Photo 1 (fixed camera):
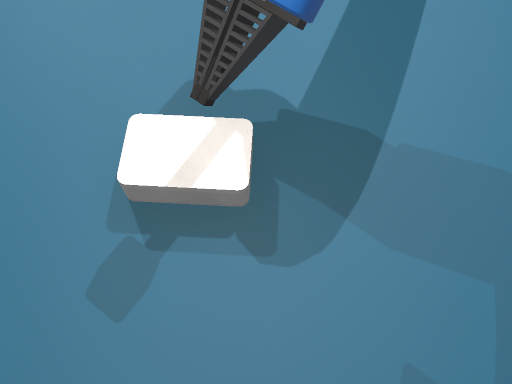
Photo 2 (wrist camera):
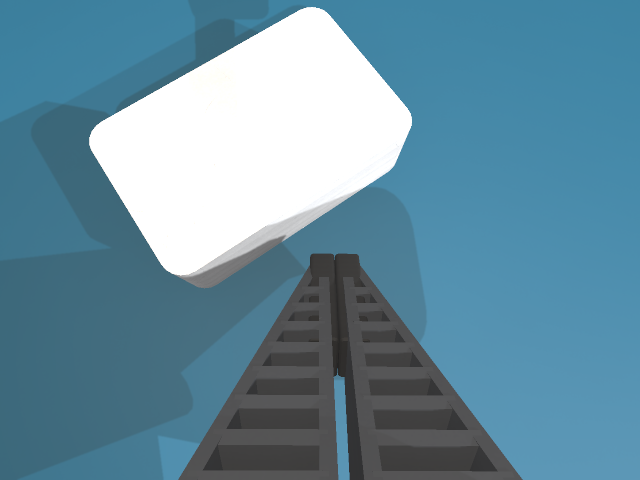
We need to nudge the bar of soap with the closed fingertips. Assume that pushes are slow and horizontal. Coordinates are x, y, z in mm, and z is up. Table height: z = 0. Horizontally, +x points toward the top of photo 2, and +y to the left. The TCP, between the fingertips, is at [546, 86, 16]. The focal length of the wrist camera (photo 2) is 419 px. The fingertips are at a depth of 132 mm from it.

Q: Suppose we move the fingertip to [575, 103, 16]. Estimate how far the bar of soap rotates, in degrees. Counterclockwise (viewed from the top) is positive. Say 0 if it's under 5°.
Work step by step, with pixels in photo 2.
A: The push goes from [333, 270] to [281, 182].
In photo 2, it goes mostly up.
The center of mass is at [257, 148]. Projected to the push's height, it's at [256, 144].
The push's line passes through the center of mass.
Pushing up, through the center of mass, slides it with almost no turn.
Answer: 0
